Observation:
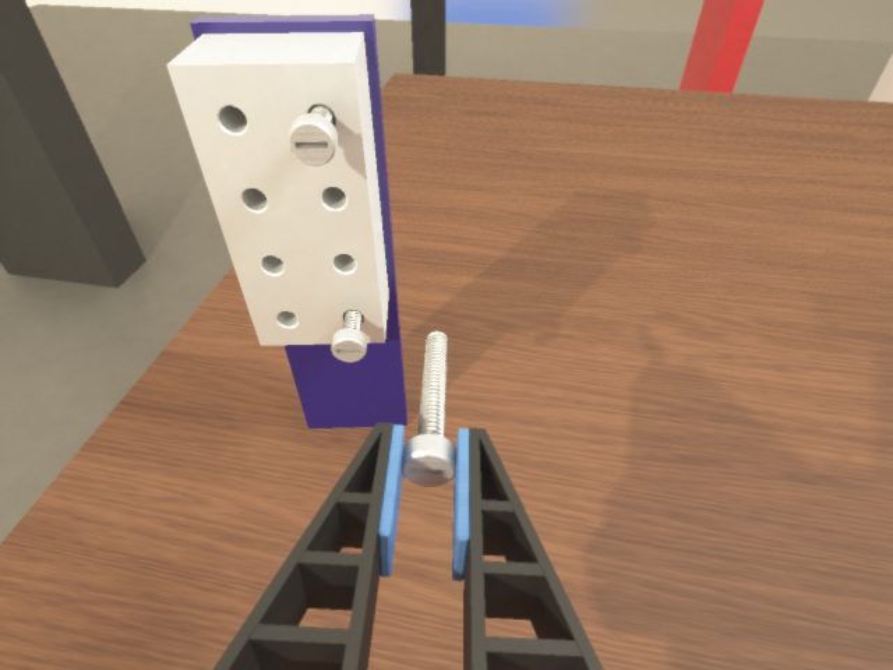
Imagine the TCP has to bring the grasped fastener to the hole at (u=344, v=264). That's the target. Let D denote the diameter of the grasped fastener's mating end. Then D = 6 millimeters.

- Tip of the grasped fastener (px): (437, 339)
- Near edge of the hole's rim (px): (344, 254)
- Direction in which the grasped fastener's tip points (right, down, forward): [0.03, -0.61, 0.80]
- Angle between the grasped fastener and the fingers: 0 deg
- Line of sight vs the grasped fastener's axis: 38 deg
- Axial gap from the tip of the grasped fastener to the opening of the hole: 38.2 mm
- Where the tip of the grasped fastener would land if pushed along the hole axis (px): (434, 258)
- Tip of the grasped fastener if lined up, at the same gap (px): (329, 346)
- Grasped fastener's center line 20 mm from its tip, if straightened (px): (439, 396)

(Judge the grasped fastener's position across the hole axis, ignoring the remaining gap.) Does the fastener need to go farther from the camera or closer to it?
Farther from the camera, by 5.3 mm.

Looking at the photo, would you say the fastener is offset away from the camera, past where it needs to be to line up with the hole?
No

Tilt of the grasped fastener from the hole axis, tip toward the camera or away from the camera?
Away

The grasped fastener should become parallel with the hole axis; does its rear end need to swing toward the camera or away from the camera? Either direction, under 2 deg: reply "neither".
Away

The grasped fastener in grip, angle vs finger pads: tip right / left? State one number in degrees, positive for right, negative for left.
0

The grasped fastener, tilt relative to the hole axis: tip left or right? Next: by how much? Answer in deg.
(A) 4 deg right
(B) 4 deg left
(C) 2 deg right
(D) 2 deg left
A

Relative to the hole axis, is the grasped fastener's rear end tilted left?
Yes
